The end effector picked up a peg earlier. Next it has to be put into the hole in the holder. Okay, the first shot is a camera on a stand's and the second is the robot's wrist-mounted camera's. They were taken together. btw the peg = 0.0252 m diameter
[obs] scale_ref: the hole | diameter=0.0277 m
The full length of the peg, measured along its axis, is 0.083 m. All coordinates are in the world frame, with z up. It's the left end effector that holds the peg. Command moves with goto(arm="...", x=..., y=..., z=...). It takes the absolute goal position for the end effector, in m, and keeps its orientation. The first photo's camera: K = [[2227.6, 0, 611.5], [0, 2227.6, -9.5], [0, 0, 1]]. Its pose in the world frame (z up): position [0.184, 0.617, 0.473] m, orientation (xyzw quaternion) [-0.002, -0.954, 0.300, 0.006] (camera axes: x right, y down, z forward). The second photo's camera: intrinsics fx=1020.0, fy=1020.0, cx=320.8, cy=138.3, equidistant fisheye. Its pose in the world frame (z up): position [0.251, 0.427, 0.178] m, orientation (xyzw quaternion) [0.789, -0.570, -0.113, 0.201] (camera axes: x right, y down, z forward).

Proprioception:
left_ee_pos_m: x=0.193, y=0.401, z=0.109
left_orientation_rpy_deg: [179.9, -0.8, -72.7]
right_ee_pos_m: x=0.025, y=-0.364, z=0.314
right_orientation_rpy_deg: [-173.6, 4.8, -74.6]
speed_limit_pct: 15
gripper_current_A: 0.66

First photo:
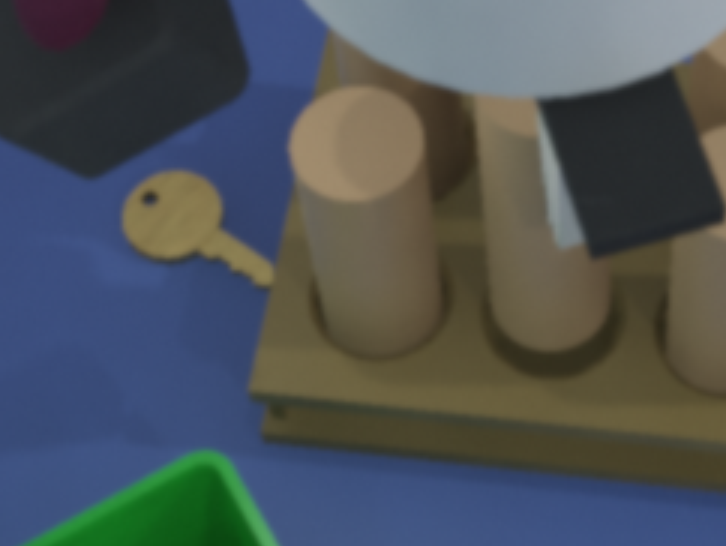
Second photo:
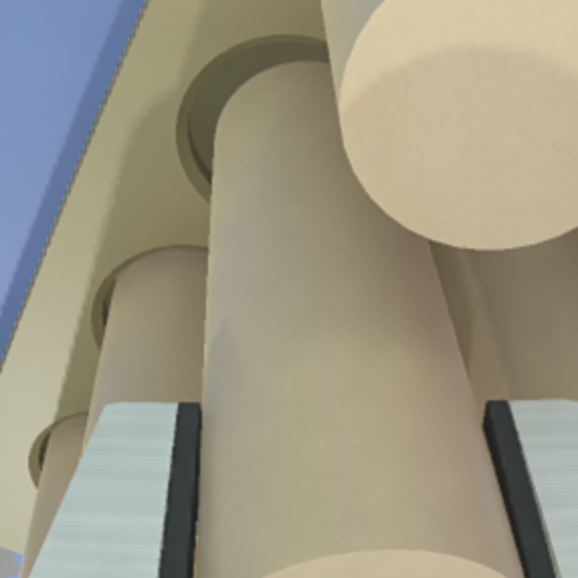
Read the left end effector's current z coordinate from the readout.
0.109 m
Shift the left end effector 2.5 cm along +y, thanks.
goto(arm="left", x=0.193, y=0.426, z=0.109)
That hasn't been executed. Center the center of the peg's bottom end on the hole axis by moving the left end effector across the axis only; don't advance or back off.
goto(arm="left", x=0.192, y=0.404, z=0.109)
